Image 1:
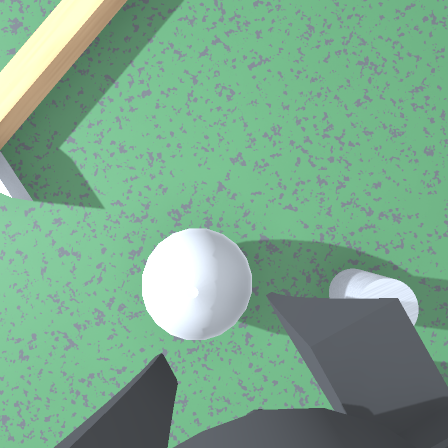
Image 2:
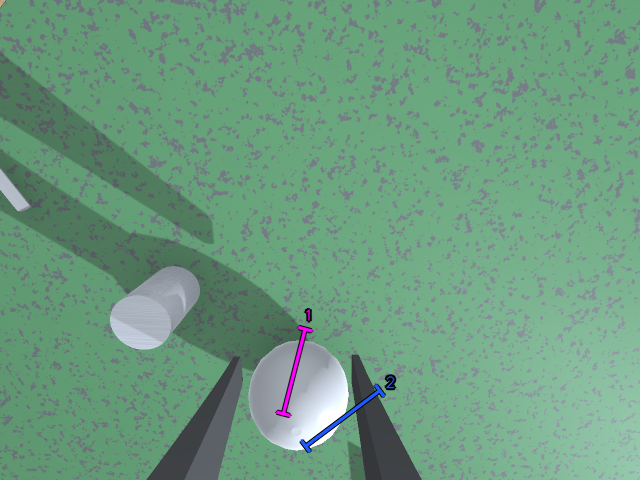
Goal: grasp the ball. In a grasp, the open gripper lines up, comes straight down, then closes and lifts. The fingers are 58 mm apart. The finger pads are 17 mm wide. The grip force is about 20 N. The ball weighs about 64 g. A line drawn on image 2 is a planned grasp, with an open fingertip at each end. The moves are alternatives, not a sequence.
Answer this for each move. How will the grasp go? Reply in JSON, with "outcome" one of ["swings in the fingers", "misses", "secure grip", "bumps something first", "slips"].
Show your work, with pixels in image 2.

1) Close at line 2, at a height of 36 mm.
Open fingertips: (305, 446) and (379, 390)
Way in: a finger hits the ball at (295, 444).
Answer: {"outcome": "bumps something first"}

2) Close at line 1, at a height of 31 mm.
Open fingertips: (283, 413) and (305, 329)
Way in: a finger hits the ball at (287, 447).
Answer: {"outcome": "bumps something first"}
